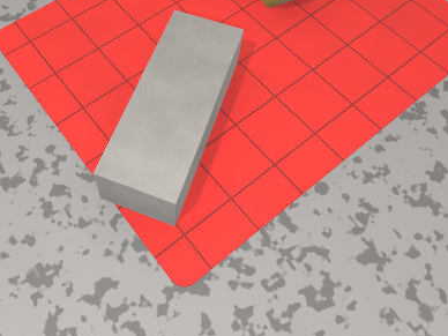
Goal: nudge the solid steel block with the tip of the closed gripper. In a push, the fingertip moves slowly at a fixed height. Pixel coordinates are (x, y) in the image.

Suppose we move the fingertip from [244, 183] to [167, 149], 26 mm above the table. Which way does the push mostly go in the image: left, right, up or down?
left

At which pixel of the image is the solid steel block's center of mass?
[174, 110]

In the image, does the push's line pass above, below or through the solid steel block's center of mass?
Below it

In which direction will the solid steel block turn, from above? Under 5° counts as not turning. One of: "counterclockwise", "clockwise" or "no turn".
clockwise
